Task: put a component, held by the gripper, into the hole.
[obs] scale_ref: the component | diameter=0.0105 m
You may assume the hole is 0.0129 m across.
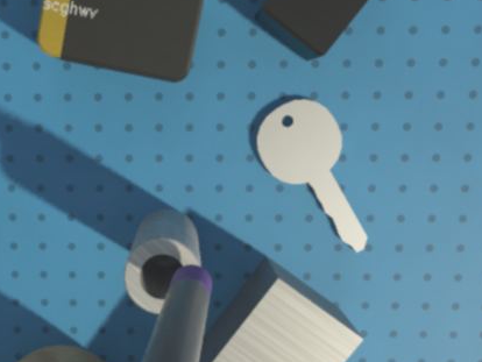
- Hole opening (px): (162, 277)
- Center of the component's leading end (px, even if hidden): (192, 282)
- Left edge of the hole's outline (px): (139, 276)
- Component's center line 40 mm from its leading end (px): (176, 340)
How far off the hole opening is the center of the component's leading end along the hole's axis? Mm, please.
Unclear when looking along the axis: about 0 to 12 mm. A look from the side would help.
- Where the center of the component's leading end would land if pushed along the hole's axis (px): (191, 275)
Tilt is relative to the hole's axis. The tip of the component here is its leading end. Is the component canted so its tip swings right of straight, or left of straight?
Right
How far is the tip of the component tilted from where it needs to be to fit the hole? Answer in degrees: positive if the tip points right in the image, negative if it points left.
+5°
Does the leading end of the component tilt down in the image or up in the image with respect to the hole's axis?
Up
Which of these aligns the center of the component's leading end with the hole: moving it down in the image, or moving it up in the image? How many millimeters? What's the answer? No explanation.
Down, 1 mm
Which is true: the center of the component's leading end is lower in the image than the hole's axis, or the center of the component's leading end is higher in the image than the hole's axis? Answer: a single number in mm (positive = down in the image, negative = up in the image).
-1
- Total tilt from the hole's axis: 6°
